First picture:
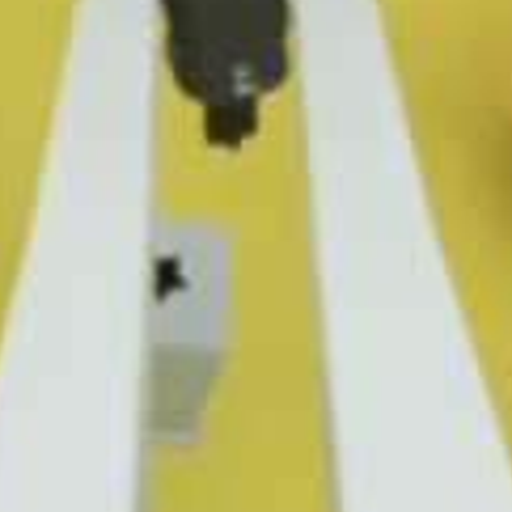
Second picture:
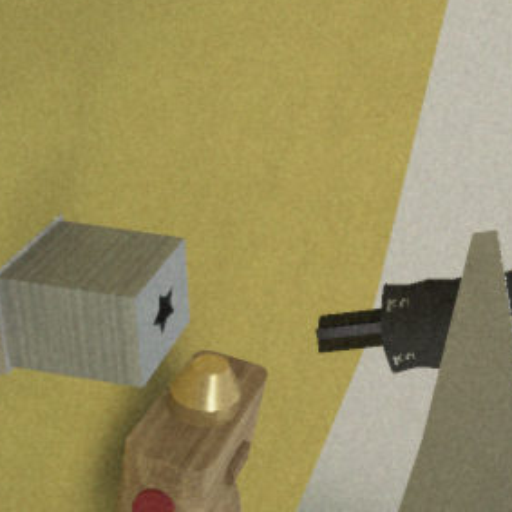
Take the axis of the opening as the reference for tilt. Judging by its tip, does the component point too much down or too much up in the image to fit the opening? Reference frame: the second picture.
down
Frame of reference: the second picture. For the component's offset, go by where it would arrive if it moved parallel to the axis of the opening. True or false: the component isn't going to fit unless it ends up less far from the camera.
True
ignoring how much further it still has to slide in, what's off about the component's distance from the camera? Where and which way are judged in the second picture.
it's too far
